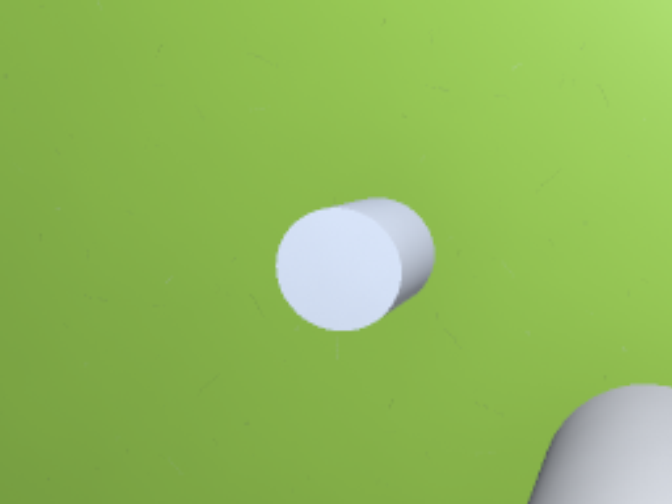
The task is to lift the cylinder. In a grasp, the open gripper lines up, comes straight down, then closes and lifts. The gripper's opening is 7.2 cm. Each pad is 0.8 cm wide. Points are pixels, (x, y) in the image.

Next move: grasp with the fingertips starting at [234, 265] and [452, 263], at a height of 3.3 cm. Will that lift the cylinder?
Yes
